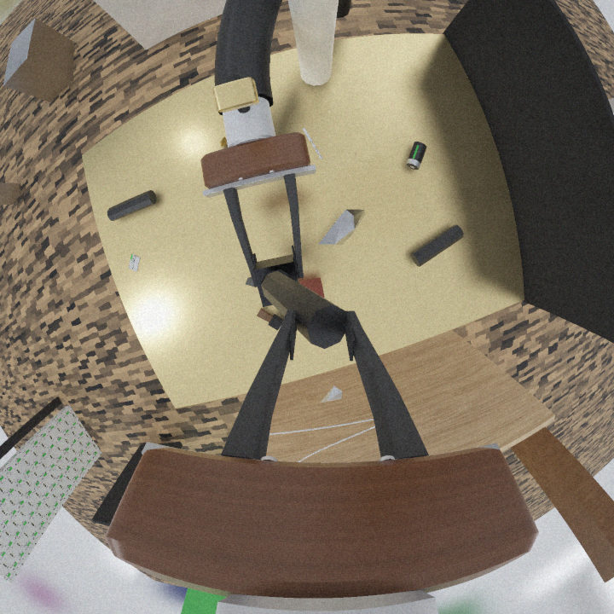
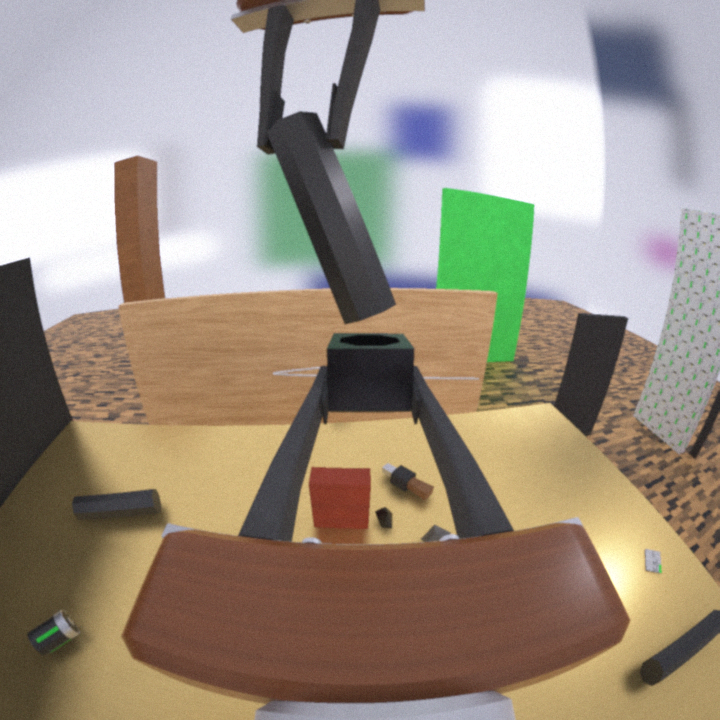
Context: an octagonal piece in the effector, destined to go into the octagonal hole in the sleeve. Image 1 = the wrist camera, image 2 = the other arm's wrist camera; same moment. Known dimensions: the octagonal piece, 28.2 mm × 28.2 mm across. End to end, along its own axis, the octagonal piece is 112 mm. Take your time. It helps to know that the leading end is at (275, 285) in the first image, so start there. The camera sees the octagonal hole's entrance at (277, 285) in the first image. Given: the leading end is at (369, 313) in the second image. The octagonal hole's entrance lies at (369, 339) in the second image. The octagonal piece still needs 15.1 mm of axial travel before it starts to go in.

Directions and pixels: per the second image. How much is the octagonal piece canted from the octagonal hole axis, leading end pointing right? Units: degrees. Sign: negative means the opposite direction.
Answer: +21

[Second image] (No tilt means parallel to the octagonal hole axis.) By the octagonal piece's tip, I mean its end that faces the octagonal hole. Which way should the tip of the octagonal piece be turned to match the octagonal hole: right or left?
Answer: Left

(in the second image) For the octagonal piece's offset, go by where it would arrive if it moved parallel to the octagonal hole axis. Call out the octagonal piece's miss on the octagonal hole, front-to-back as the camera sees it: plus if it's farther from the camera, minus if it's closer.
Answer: -4.7 mm

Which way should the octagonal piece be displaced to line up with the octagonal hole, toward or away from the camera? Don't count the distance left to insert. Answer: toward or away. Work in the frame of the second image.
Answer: away

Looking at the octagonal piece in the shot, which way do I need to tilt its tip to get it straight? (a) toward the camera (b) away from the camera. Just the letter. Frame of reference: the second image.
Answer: a

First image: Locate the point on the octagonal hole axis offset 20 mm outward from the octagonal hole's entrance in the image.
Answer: (276, 292)

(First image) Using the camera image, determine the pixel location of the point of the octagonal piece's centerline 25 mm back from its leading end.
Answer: (283, 292)

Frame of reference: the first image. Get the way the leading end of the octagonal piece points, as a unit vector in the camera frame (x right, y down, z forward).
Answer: [-0.40, -0.30, 0.87]

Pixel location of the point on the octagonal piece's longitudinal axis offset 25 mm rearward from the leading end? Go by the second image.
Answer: (352, 268)

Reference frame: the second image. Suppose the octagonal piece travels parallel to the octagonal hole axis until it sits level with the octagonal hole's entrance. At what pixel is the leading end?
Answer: (369, 341)

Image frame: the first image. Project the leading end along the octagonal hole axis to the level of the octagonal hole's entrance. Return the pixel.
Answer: (276, 280)
